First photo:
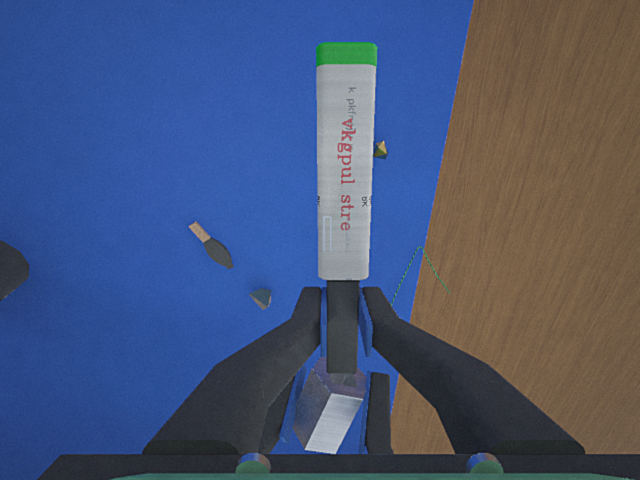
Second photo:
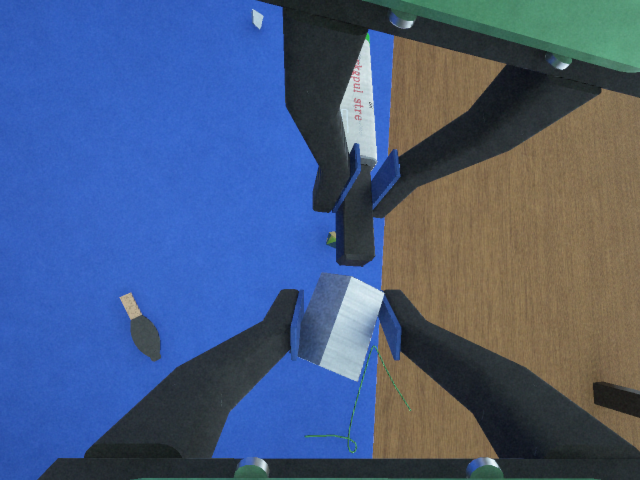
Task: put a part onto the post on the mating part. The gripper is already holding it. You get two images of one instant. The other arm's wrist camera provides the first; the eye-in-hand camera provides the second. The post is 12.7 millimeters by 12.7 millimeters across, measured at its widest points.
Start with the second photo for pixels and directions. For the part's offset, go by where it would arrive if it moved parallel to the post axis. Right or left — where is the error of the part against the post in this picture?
Left
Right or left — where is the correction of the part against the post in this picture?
Right
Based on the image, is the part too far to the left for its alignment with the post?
Yes
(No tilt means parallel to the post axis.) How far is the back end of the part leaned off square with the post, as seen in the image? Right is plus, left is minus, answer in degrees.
-20°
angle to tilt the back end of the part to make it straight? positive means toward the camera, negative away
-6°
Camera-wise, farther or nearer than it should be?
Farther
